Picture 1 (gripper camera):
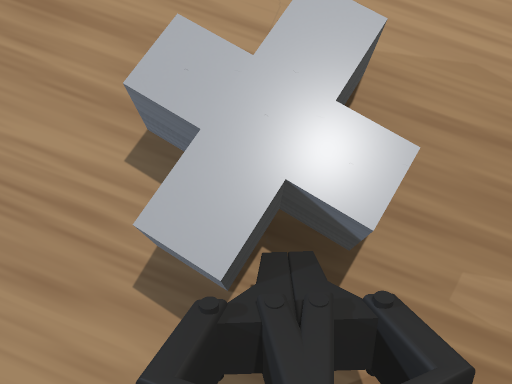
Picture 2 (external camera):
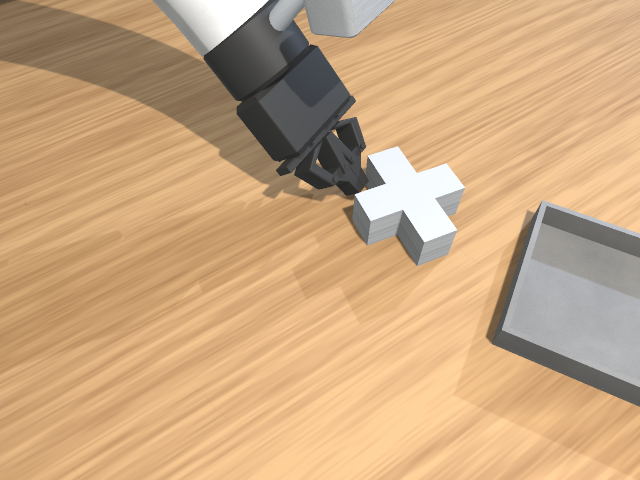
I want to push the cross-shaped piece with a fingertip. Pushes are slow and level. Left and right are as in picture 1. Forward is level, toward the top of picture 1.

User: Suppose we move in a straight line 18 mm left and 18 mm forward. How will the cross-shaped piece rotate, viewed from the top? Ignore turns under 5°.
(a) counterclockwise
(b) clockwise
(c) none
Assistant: b

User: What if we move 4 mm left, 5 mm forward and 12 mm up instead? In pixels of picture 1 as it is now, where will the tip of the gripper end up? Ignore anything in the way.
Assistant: (273, 250)

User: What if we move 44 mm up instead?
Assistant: (302, 251)

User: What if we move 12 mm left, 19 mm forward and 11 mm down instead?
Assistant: (244, 219)
